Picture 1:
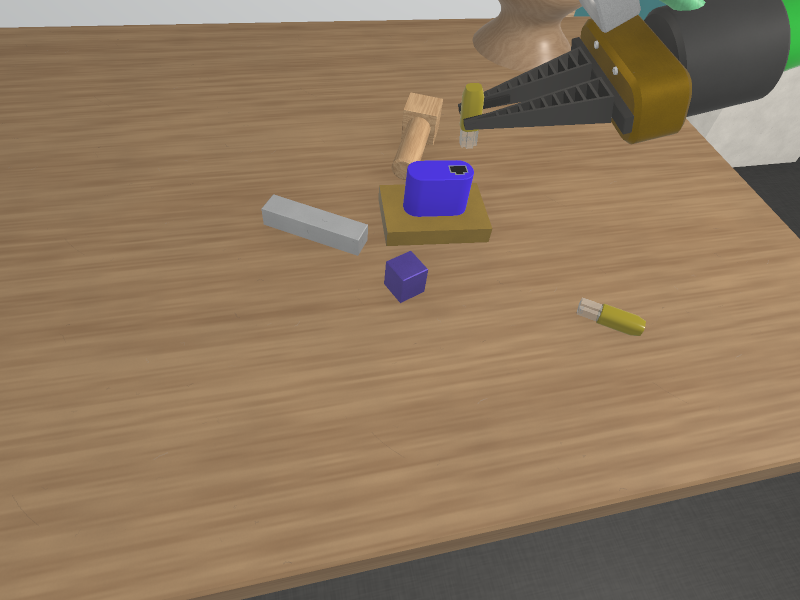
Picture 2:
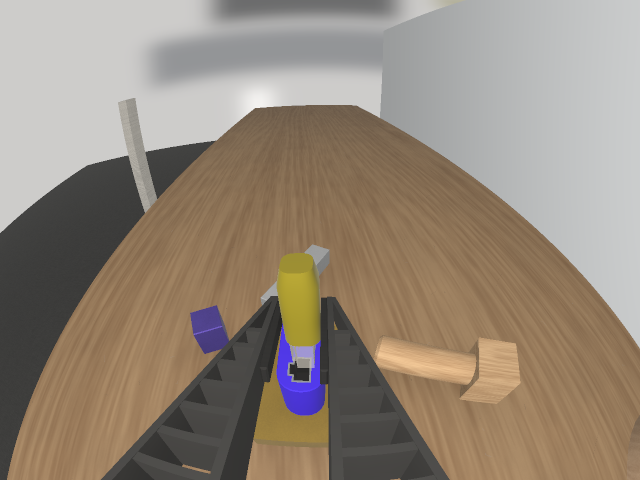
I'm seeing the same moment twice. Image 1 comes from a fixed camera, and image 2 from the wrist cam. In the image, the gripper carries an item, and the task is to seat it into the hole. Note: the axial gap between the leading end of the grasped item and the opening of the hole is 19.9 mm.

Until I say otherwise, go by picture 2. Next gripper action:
Tilt the item's tail end 6° to the near side, pivoting on its tip. Move the item 2.7 mm left and 4.8 mm to the far side. Then guide it straight in.
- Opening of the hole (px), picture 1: (458, 169)
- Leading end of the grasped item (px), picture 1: (467, 144)
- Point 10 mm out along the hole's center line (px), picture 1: (460, 158)
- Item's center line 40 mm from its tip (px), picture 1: (473, 95)
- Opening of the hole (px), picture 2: (301, 369)
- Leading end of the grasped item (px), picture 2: (306, 356)
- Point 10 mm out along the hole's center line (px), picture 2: (300, 359)
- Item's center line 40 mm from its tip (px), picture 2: (297, 278)
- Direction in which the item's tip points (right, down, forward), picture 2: [0.04, 0.87, 0.48]
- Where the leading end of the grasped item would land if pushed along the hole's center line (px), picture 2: (308, 377)
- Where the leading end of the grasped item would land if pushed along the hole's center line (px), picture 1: (463, 166)
